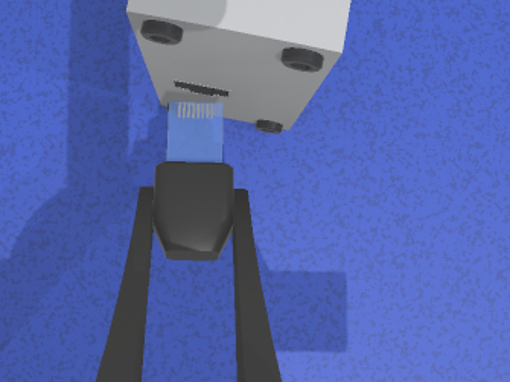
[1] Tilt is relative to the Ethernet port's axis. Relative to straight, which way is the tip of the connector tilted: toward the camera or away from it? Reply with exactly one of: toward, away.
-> away

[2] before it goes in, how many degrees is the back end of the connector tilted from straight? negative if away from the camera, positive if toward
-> +17.3°

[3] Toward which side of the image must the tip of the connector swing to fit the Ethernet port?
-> Right

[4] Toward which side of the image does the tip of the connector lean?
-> Left
